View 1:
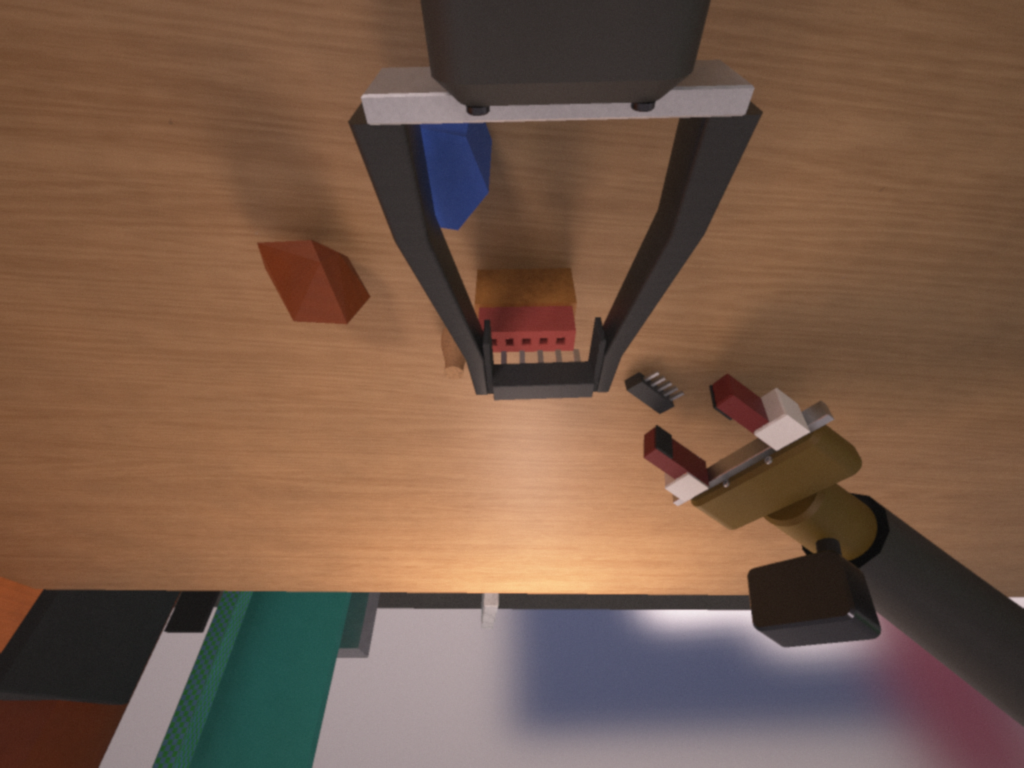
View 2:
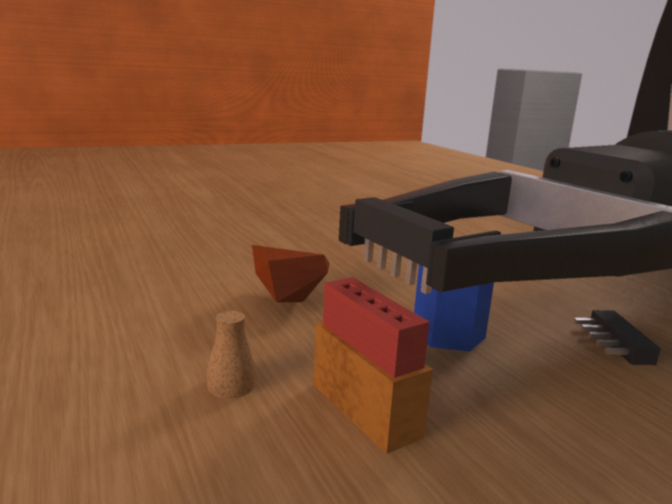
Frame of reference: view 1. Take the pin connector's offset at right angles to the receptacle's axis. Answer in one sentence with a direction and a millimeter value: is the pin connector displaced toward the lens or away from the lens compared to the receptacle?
It is displaced 4.1 mm toward the lens.
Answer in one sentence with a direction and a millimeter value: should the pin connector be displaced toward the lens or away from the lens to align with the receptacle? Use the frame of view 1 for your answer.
It should be displaced 4.1 mm away from the lens.
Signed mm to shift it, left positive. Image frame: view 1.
5.8 mm
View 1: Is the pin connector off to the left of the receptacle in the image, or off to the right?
It's off to the right.
